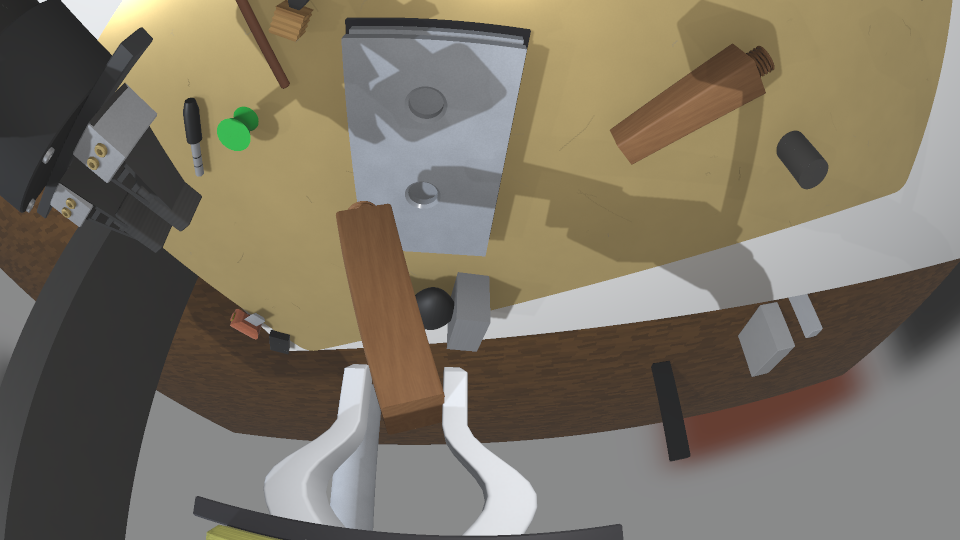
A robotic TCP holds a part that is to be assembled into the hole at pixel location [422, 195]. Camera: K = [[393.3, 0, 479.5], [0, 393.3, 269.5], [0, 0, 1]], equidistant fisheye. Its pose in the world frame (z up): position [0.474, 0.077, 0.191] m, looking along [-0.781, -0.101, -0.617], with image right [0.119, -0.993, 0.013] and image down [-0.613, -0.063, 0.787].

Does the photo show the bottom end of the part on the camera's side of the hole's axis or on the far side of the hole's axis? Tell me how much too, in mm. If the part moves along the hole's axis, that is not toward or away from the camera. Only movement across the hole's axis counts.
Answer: Camera's side, 18 mm

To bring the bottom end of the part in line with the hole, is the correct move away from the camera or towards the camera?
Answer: Away
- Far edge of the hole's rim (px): (419,206)
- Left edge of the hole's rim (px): (408,192)
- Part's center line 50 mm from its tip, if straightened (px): (340,306)
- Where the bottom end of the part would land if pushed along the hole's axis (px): (377,160)

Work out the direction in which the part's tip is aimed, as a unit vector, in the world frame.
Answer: [-0.18, 0.32, -0.93]
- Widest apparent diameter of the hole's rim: 30 px
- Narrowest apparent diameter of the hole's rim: 22 px

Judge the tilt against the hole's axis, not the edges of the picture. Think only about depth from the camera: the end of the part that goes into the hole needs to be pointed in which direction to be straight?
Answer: Toward the camera

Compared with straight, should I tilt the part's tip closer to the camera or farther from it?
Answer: Closer to the camera.

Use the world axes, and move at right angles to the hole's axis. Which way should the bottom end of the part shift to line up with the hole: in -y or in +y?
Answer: -y

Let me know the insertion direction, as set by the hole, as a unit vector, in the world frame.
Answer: [0.00, 0.00, -1.00]

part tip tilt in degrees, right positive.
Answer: -16

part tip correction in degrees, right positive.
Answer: 16
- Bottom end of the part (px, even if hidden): (362,214)

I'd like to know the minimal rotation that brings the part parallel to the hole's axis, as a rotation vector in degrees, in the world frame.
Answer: [-19, -11, 0]
